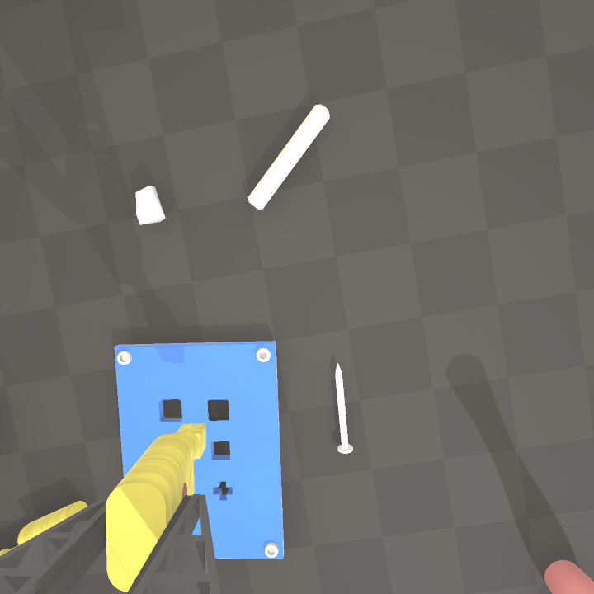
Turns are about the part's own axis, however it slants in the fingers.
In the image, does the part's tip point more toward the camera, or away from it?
Away

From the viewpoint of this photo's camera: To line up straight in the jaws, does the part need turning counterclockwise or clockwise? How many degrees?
Clockwise, 0.2°
